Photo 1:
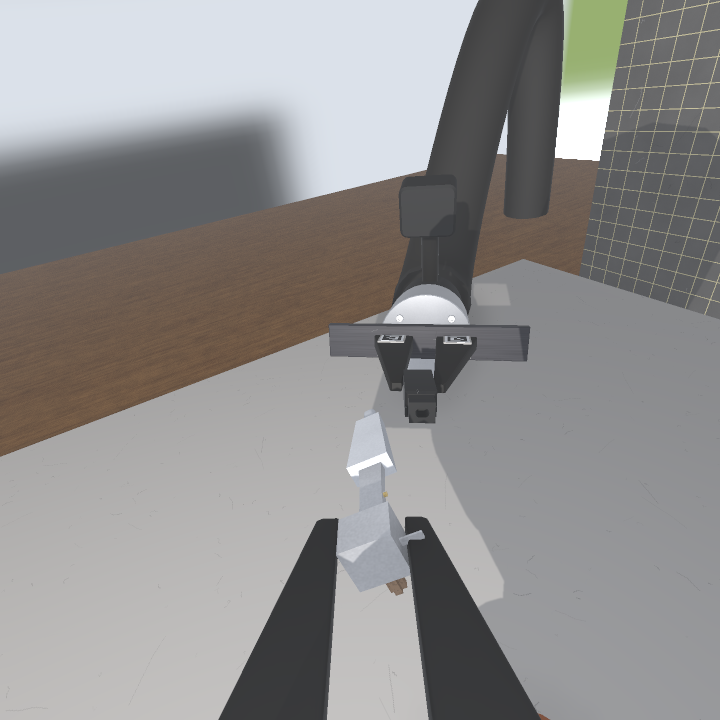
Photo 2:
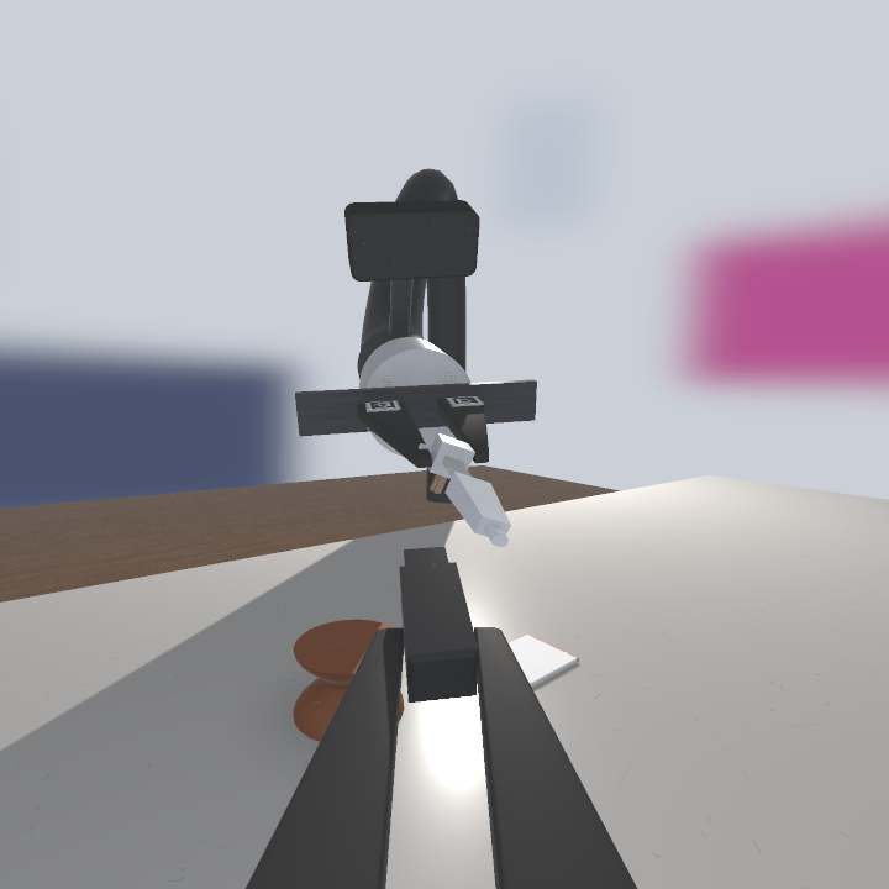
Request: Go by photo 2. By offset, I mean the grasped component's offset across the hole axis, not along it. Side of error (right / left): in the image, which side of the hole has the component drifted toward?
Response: Right
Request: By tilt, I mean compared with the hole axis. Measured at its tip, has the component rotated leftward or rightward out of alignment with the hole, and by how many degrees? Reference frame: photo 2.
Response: Rightward, 5°
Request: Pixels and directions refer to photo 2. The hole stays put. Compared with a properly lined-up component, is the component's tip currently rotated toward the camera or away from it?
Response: The tip is rotated 3° toward the camera.
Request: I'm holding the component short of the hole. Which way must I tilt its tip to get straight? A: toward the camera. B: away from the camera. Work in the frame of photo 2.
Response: B
